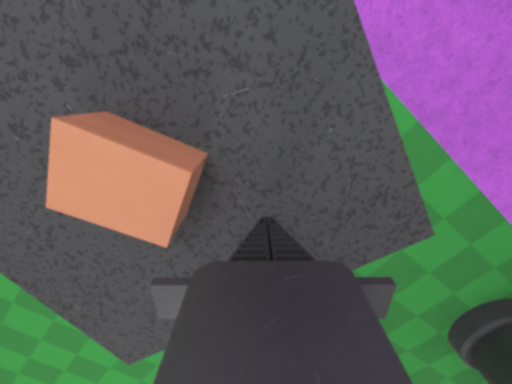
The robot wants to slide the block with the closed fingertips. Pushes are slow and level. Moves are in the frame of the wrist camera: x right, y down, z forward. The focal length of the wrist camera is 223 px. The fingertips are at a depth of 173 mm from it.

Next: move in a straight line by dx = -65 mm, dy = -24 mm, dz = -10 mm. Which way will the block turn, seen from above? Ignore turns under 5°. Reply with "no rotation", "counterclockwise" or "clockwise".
no rotation

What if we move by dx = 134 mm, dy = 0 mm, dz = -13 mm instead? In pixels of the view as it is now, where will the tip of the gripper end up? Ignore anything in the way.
(454, 226)

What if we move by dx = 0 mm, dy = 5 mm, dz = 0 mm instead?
(266, 230)

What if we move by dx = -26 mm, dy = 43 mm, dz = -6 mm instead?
(231, 282)
